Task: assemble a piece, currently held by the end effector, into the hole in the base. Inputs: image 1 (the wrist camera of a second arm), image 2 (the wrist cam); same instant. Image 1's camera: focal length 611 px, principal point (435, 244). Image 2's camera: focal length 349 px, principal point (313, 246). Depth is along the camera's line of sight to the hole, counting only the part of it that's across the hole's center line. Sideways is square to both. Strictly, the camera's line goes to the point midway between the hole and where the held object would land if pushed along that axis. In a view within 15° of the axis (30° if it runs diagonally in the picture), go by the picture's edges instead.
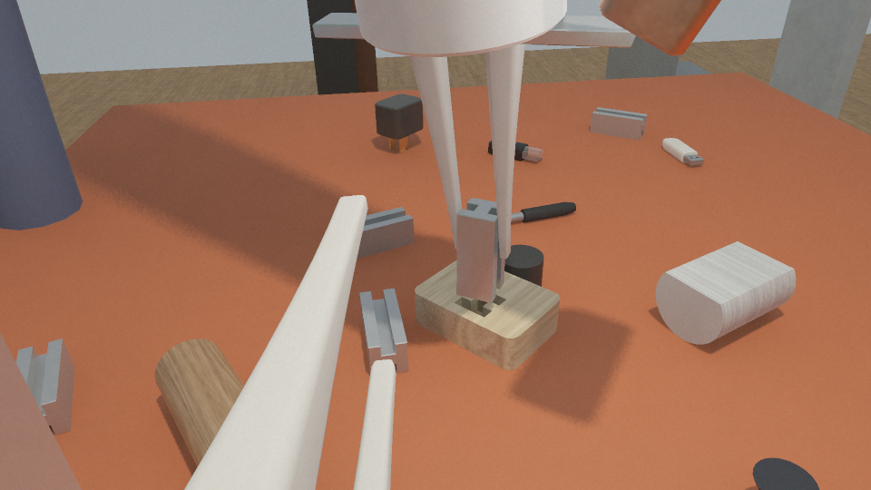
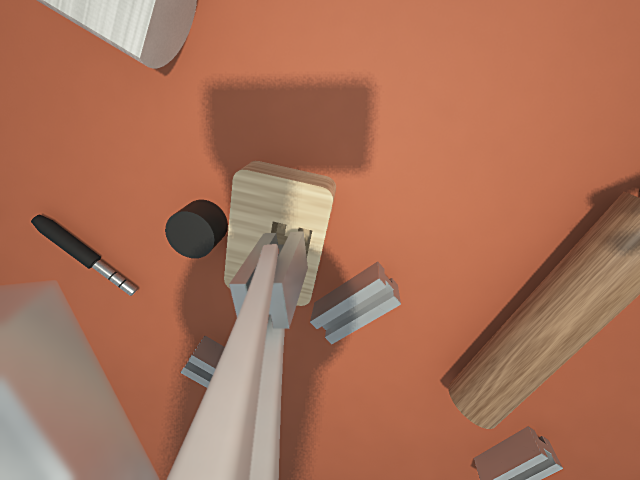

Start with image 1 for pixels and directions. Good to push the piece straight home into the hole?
Not yet. Turn the piece 17 degrees clockwise, as seen from its rear end. Then guide it straight in.

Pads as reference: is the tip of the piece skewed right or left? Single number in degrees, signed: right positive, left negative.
-3

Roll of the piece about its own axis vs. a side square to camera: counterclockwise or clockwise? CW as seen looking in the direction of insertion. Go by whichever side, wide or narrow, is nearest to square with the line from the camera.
clockwise
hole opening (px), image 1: (480, 301)
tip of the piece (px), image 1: (480, 289)
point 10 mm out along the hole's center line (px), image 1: (480, 285)
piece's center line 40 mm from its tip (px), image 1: (482, 223)
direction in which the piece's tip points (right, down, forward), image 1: [0.02, 0.86, 0.52]
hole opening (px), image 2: (289, 243)
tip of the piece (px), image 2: (286, 250)
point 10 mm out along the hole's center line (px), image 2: (285, 252)
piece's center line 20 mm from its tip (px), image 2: (276, 270)
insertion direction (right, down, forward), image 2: [0.13, -0.42, 0.90]
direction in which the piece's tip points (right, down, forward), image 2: [0.13, -0.42, 0.90]
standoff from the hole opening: 8 mm
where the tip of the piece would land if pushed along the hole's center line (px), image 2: (289, 244)
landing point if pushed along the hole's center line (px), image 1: (480, 301)
